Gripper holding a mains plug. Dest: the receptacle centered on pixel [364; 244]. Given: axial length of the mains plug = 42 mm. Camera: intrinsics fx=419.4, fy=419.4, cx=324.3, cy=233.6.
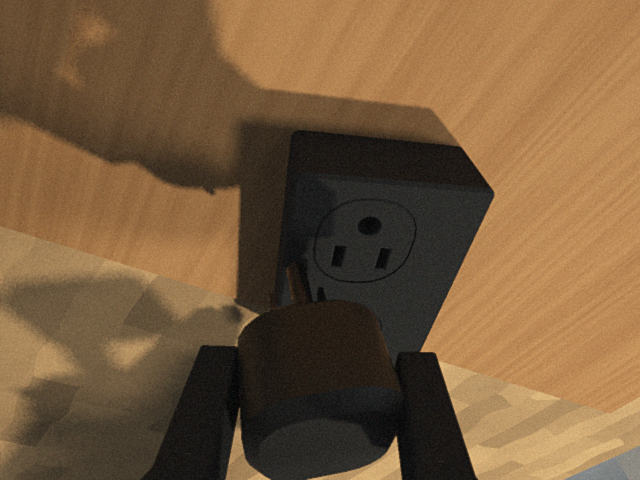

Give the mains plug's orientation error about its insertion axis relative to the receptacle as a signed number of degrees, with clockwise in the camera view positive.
-7°

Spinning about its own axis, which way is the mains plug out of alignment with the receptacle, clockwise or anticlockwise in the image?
It's out anticlockwise.

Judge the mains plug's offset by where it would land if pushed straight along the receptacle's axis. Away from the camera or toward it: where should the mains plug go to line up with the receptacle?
Toward it

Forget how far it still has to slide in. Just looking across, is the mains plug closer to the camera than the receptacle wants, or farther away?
farther away

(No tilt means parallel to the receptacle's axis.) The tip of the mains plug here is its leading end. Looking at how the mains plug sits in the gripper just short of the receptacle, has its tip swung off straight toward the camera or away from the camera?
Its tip has swung 2° toward the camera.

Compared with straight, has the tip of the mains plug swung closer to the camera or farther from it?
closer

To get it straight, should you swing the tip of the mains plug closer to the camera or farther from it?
farther

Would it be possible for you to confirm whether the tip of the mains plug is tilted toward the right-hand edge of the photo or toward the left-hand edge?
It is tilted toward the left-hand edge.

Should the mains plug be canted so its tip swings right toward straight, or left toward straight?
Right

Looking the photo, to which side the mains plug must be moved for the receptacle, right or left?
Right

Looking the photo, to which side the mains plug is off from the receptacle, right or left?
Left
